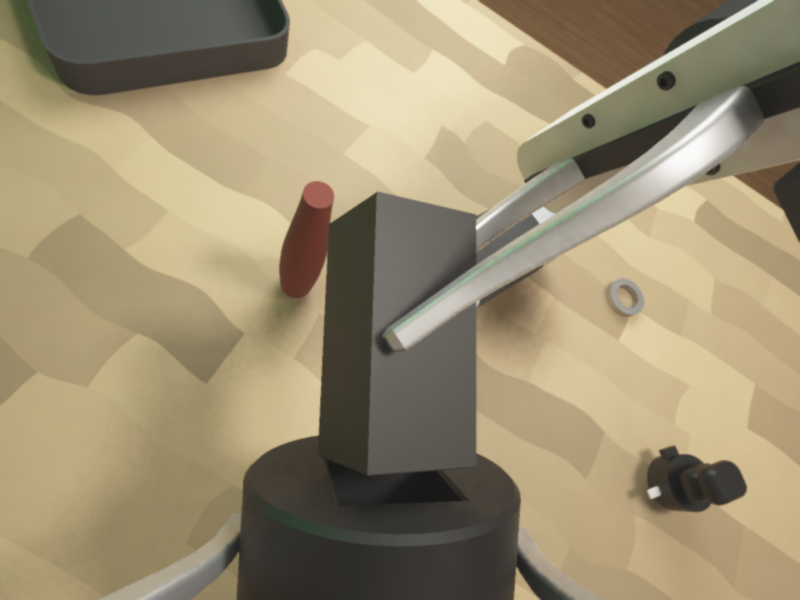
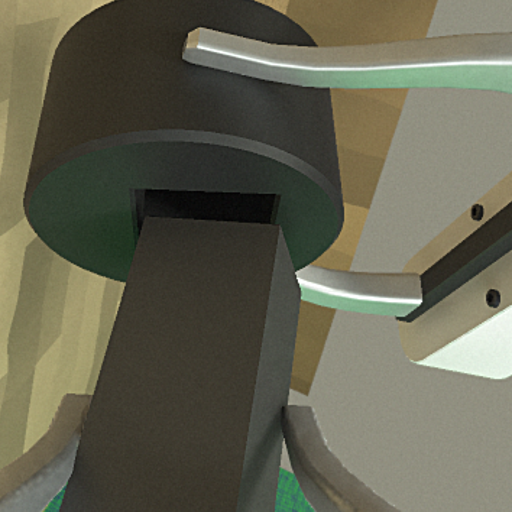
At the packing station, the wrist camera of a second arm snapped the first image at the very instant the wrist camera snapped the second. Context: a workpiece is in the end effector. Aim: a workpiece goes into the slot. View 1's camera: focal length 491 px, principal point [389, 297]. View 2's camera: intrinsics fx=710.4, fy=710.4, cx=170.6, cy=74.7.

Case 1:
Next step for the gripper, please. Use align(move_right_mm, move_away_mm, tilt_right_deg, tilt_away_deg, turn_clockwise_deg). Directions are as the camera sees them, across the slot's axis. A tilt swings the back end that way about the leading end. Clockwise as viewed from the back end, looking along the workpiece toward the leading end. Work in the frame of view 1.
align(-0.8, 5.6, 2, -10, 16)
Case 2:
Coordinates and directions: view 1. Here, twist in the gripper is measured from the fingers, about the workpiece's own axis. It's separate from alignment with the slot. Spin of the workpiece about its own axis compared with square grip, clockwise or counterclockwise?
Counterclockwise
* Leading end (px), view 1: [393, 461]
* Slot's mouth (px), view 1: [389, 476]
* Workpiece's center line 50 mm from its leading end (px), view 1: [398, 274]
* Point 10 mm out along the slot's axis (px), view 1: [391, 440]
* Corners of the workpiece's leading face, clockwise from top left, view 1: [317, 455], [412, 450], [476, 467], [367, 476]
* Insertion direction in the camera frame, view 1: [-0.06, 1.00, 0.02]
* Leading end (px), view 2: [226, 254]
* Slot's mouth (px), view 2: [202, 227]
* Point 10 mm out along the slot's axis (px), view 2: [201, 267]
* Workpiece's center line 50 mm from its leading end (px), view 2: [177, 494]
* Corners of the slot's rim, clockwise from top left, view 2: [133, 190], [276, 196], [263, 259], [139, 254]
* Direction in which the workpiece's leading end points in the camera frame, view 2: [0.23, -0.74, 0.63]
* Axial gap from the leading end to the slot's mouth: 6 mm
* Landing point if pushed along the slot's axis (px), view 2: [226, 229]
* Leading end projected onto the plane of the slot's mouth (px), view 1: [391, 484]
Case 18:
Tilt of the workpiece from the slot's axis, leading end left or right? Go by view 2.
Right
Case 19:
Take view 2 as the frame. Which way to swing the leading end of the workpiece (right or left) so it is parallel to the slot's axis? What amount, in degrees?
Left, 10°
